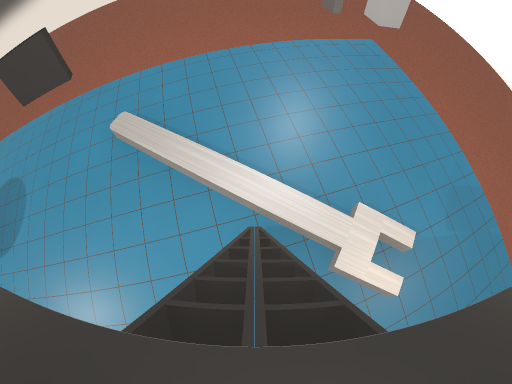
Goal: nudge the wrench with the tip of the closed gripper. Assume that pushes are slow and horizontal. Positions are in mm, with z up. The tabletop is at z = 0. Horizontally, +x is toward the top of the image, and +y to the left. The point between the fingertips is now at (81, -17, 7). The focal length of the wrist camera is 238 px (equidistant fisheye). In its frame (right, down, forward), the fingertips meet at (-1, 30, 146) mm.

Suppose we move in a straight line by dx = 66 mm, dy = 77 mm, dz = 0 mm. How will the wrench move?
It slides along with almost no turn.

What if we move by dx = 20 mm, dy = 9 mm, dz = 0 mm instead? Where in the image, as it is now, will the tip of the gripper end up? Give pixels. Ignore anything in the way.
(240, 210)

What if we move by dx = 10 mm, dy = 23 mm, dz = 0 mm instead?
(218, 223)
